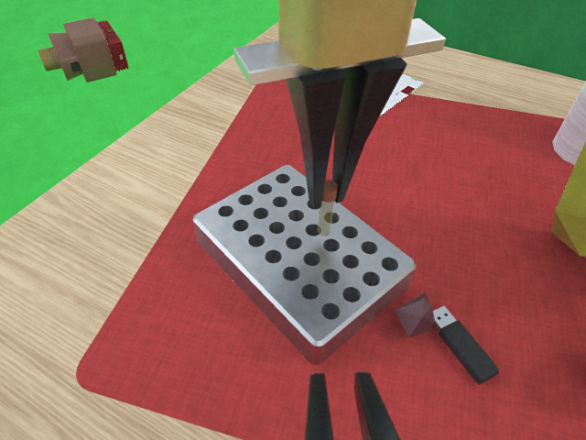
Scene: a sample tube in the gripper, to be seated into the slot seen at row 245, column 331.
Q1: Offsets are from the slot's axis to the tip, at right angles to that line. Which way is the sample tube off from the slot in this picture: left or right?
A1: left

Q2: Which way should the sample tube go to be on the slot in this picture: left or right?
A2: right

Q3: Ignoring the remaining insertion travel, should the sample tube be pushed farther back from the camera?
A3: No.

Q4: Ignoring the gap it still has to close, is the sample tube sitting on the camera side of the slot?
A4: No
